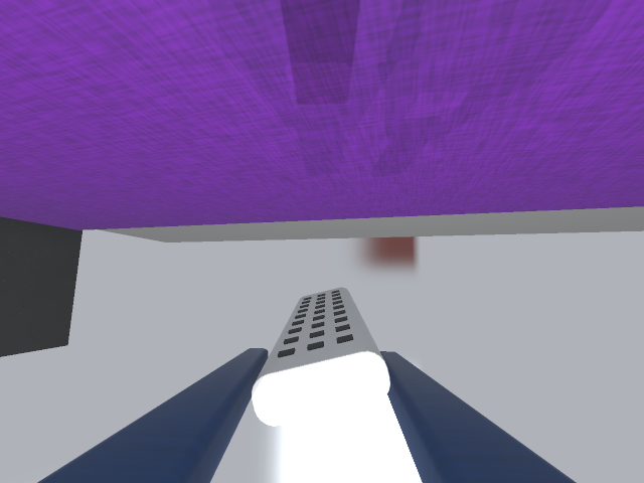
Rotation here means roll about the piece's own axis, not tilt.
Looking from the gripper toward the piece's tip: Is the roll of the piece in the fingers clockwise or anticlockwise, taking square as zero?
Anticlockwise

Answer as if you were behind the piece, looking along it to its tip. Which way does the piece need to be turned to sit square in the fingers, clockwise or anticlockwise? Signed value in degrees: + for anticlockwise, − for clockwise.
-15

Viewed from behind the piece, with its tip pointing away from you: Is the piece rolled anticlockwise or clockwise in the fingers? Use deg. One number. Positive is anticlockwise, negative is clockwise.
15

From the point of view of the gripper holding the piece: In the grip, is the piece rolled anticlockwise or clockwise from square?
Anticlockwise
